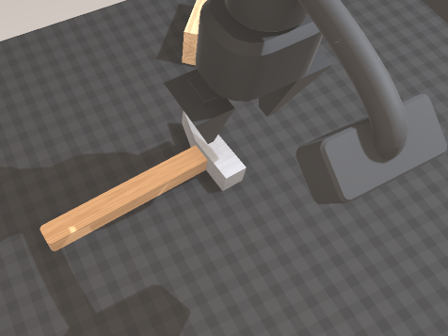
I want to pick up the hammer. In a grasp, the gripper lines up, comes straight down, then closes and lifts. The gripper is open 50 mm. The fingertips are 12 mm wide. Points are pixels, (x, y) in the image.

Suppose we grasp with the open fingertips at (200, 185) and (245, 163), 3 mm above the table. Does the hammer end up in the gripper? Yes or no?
Yes
